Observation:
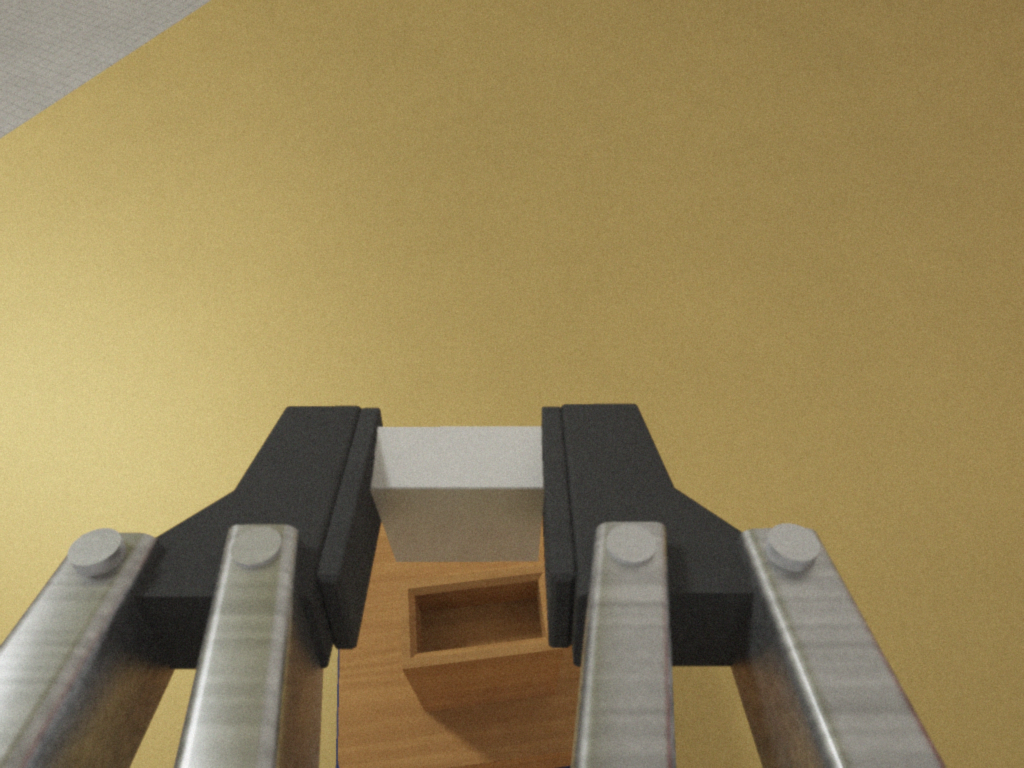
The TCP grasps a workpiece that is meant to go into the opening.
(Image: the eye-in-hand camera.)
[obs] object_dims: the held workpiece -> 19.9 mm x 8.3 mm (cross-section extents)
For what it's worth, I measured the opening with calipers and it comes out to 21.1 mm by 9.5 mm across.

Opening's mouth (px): [479, 614]
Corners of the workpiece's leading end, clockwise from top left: [401, 507], [536, 507], [538, 562], [396, 562]
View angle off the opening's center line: 17°
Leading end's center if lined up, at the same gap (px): [472, 565]
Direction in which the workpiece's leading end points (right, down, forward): [0.00, 0.57, 0.82]
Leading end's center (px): [468, 534]
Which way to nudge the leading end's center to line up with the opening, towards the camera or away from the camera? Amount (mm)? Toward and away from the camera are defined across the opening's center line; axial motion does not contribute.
Towards, 4.8 mm
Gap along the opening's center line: 21.6 mm
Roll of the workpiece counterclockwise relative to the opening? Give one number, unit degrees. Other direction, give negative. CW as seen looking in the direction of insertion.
-7
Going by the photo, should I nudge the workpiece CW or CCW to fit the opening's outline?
Nudge it 7° CCW.
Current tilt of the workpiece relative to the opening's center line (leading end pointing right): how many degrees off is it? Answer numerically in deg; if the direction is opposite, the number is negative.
0
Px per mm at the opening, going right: 6.1
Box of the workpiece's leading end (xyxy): [396, 507, 538, 562]
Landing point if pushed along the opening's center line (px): [475, 586]
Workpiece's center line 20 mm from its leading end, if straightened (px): [458, 467]
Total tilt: 1°
